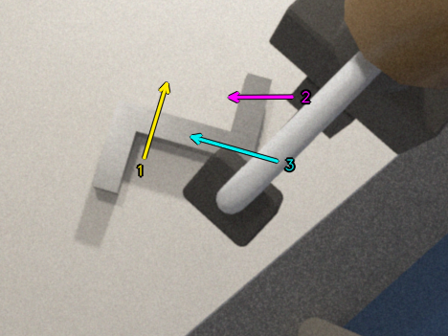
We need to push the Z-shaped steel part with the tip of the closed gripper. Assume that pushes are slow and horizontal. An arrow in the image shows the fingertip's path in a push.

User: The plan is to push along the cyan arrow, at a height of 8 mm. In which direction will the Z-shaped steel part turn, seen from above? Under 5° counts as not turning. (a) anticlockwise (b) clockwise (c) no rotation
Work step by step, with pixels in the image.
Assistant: The push goes from (277, 161) to (192, 136).
In the image, it goes mostly left.
The center of mass is at (183, 134).
The push's line passes through the center of mass.
Pushing left, through the center of mass, slides it with almost no turn.
Answer: c
